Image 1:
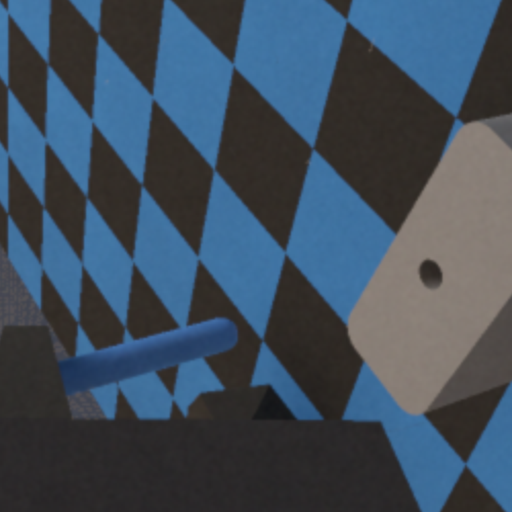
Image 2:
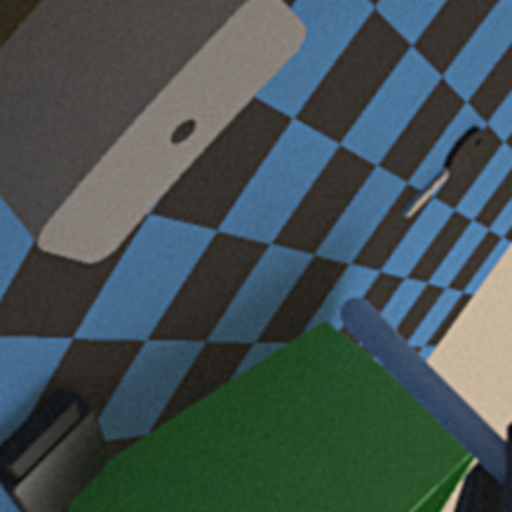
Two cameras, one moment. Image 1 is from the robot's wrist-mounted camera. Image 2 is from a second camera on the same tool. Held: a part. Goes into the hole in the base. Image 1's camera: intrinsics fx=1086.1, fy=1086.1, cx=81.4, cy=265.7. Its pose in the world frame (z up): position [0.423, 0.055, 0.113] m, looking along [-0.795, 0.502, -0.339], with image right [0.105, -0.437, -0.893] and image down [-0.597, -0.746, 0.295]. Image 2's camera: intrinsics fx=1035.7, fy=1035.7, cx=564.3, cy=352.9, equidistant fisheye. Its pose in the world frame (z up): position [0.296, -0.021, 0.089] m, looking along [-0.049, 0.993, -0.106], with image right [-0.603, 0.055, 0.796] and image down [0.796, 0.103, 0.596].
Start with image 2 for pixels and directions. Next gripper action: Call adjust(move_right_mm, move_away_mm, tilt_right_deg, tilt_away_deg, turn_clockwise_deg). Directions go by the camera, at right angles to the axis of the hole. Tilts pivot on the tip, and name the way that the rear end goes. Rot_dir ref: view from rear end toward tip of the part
adjust(0.0, 0.0, 0, -1, 0)
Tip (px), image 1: [234, 331]
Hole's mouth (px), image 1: [430, 274]
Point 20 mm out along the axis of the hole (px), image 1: [328, 303]
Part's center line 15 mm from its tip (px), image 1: [141, 356]
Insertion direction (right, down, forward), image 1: [0.87, -0.21, 0.44]
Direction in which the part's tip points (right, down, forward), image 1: [0.88, -0.20, 0.43]
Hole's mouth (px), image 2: [183, 131]
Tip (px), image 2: [345, 302]
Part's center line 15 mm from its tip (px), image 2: [421, 379]
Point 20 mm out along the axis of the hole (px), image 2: [267, 221]
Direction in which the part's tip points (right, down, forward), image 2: [-0.71, -0.70, 0.09]
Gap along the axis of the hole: 36.7 mm
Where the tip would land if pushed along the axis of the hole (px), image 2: [183, 131]
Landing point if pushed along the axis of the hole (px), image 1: [430, 274]
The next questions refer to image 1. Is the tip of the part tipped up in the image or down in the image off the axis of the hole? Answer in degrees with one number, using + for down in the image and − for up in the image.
0
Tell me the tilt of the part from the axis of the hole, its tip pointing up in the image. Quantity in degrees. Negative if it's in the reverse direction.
0
